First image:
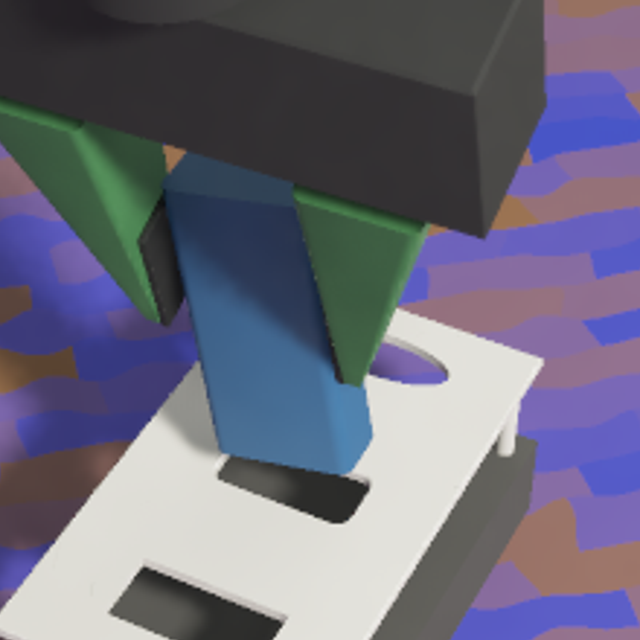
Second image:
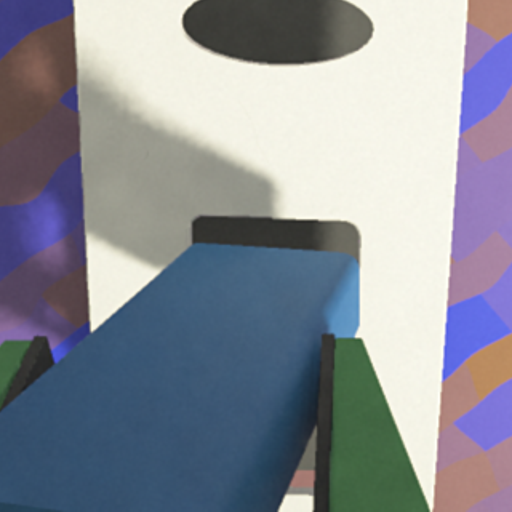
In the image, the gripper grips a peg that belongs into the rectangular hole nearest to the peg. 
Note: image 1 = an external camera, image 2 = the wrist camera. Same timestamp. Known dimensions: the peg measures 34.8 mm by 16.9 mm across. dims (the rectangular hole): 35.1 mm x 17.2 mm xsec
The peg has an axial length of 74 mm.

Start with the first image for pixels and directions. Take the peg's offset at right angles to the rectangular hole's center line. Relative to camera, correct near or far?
Far
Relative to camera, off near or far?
Near
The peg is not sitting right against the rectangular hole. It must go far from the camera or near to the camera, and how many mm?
Far from the camera, by 1.2 mm.
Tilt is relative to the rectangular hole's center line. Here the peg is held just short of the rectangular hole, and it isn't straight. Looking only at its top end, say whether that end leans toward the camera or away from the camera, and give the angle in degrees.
Away from the camera, 6°
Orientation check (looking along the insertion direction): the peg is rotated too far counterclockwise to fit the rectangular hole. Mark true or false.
True
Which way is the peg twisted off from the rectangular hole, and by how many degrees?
Counterclockwise, 3°
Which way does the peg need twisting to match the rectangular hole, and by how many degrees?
Clockwise, 3°
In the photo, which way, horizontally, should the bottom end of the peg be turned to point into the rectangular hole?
Left
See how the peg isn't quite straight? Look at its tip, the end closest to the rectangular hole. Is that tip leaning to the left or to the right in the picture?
Right
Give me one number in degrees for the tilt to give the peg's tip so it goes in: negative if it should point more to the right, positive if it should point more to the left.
+10°
